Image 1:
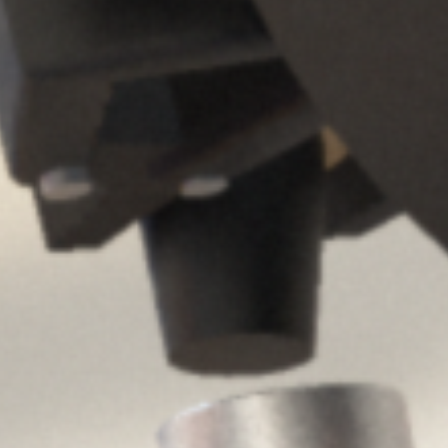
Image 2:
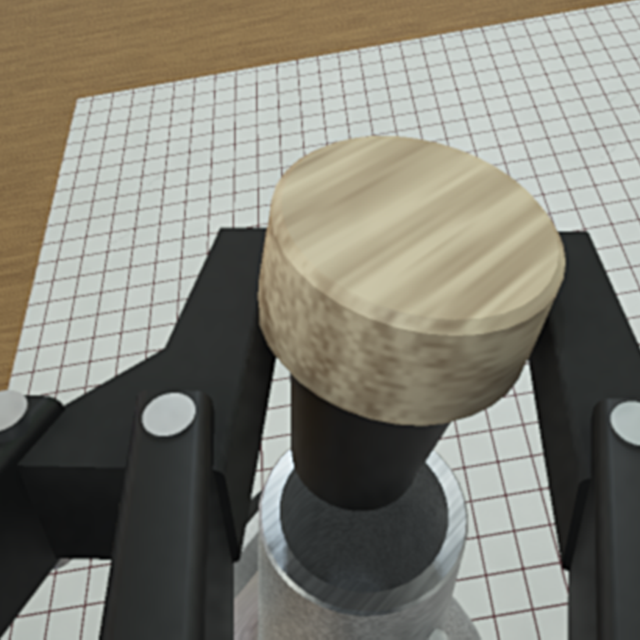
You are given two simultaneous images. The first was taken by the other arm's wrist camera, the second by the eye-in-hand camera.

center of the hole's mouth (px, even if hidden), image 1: (281, 413)
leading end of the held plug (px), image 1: (241, 356)
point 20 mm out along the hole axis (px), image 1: (253, 243)
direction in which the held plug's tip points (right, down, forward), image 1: [0.09, 0.98, -0.16]
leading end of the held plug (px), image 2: (354, 451)
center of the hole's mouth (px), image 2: (364, 507)
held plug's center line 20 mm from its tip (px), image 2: (383, 349)
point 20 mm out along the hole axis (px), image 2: (376, 410)
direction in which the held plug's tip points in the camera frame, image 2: [-0.19, 0.81, 0.56]
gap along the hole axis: 7.5 mm
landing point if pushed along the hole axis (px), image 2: (350, 485)
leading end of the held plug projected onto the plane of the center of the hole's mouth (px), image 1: (252, 420)

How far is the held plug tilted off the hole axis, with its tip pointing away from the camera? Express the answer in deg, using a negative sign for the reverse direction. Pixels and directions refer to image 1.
-3

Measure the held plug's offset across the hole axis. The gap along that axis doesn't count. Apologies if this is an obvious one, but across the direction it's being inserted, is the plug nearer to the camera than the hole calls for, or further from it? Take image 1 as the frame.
further

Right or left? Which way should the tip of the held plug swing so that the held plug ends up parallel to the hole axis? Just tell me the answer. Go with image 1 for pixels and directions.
right

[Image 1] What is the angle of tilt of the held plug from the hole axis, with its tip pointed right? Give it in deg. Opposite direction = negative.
-5

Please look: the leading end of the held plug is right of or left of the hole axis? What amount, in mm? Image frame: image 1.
3.4 mm left

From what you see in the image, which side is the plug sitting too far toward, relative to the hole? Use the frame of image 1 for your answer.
The left

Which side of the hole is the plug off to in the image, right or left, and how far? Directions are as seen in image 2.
Left, 2.2 mm
